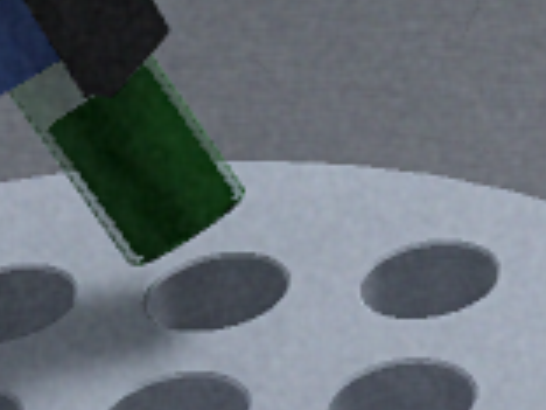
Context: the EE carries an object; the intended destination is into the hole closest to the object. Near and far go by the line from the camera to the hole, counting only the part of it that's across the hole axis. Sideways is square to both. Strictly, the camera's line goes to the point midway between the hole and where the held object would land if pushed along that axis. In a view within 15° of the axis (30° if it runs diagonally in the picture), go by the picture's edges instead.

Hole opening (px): (216, 290)
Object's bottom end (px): (191, 231)
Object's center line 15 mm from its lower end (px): (139, 158)
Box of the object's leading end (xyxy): [138, 197, 243, 266]
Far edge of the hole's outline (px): (209, 256)
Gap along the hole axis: 12.7 mm
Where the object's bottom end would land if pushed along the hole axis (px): (204, 294)
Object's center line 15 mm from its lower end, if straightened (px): (174, 155)
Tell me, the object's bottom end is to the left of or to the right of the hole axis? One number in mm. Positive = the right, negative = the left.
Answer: -2.1
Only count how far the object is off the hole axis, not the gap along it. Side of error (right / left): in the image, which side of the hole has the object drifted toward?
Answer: Left
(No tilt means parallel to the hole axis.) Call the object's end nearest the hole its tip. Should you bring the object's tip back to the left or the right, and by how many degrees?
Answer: The left, 21.9°
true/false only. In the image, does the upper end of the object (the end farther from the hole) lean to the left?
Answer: true
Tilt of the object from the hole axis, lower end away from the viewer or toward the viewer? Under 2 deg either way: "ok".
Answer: Toward
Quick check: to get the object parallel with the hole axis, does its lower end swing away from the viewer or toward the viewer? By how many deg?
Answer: 23.5 deg away
